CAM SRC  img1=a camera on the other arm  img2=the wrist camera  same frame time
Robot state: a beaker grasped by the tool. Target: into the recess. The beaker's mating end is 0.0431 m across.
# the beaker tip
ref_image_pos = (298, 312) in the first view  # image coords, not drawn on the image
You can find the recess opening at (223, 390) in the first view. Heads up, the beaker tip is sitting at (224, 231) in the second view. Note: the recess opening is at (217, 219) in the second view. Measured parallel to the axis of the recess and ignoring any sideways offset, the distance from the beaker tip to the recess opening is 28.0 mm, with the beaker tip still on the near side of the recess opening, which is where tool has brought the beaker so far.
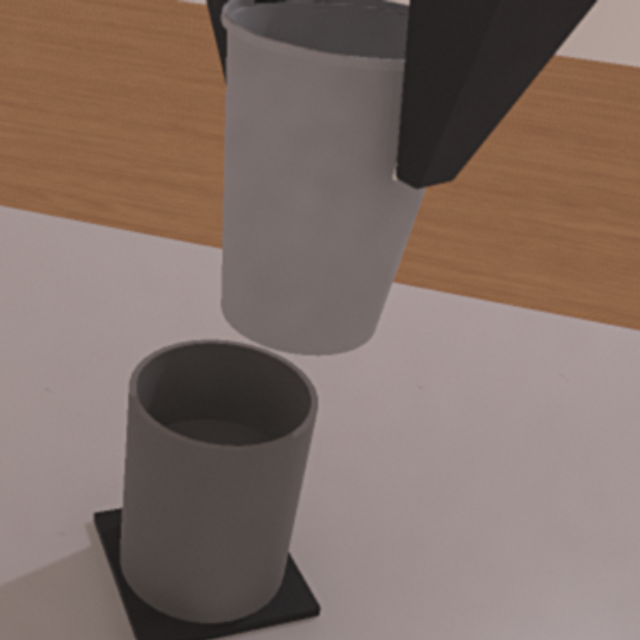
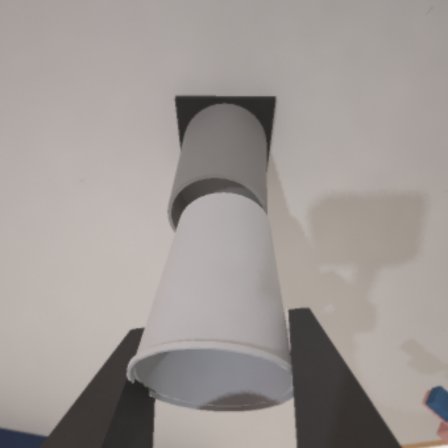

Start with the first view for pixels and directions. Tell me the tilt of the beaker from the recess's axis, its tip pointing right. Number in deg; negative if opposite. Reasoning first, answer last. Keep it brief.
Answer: Tip at (298, 312)
50 mm back along its center line: (330, 136)
If it were straight, that would be at (329, 135)
The difference has a component of 1.0 px right
At about 4.13 px/mm, that's 1.0 / 4.13 = 0.2 mm
Its rear end leans asin(0.2 / 50) = 0° that way
Answer: 0

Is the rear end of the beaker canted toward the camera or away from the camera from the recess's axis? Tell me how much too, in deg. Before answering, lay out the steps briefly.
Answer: Tip at (298, 312)
50 mm back along its center line: (330, 136)
If it were straight, that would be at (329, 135)
The difference has a component of 0.4 px toward the camera
At about 1.37 px/mm, that's 0.4 / 1.37 = 0.3 mm
Its rear end leans asin(0.3 / 50) = 0° that way
Answer: 0 degrees
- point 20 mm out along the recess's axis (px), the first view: (231, 332)
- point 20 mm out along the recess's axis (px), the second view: (214, 244)
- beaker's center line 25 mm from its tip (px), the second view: (221, 272)
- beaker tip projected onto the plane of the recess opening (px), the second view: (227, 193)
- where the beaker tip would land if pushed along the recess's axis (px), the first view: (283, 394)

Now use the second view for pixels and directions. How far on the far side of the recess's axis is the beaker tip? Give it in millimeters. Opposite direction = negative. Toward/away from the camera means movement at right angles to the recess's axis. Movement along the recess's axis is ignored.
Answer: -17.3

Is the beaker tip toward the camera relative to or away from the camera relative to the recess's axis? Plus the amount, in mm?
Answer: toward, 17.3 mm
